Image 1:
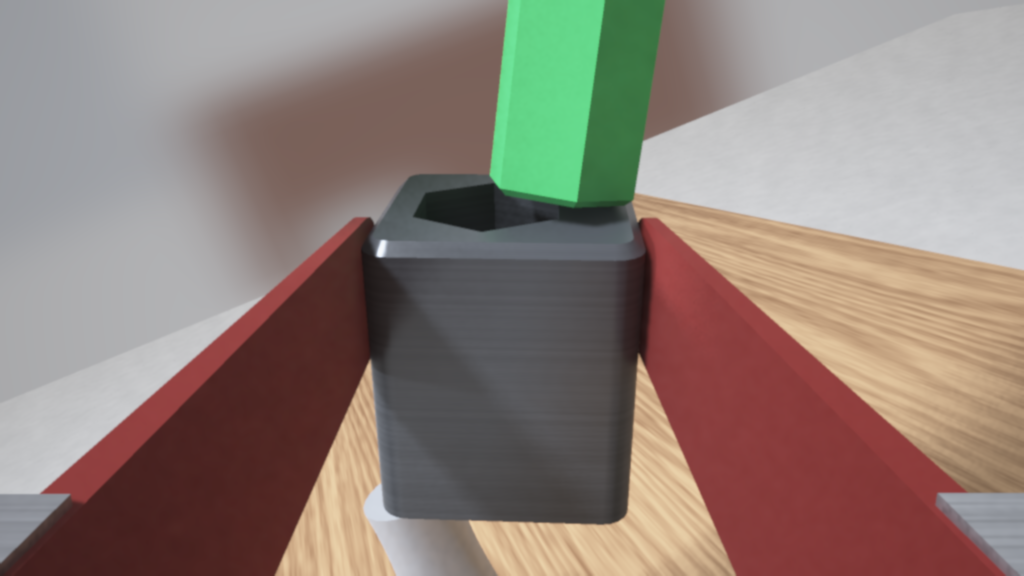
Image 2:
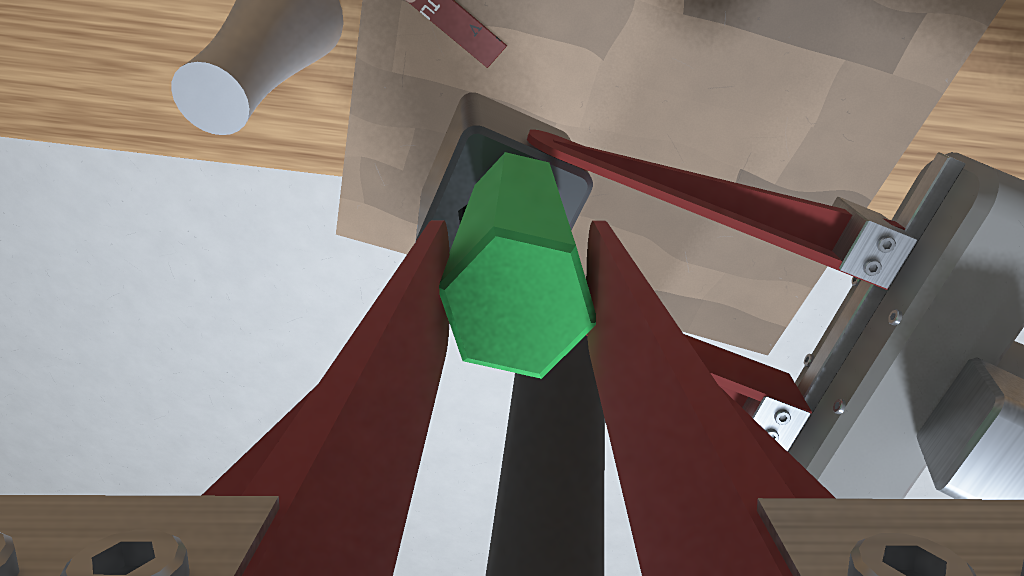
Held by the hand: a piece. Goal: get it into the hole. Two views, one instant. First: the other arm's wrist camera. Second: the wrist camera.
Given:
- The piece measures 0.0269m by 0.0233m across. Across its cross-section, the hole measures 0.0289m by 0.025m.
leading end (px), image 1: [558, 194]
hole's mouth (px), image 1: [488, 205]
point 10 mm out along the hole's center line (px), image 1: [487, 150]
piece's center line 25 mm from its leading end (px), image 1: [578, 47]
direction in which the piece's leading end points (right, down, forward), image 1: [-0.11, 0.95, 0.28]
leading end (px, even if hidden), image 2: [518, 194]
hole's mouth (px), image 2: [501, 228]
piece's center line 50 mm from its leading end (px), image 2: [518, 227]
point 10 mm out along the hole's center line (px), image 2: [502, 239]
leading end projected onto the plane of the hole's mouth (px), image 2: [517, 192]
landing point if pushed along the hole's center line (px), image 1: [558, 205]

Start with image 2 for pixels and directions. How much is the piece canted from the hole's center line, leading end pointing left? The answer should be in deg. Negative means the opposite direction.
-3

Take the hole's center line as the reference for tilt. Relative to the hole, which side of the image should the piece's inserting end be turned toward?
Left

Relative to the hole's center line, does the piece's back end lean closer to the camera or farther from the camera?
closer

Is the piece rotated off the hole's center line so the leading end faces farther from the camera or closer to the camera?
farther

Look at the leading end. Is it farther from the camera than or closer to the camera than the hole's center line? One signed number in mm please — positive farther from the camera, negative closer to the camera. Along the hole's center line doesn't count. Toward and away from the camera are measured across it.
-10.2

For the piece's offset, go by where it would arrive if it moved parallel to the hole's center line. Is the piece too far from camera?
No

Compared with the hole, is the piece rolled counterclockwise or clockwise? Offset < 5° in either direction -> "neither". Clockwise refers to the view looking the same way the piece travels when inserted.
counterclockwise

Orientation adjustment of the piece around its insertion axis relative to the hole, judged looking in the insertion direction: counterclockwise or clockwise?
clockwise

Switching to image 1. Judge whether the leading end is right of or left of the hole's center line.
right

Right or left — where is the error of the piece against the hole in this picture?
Right
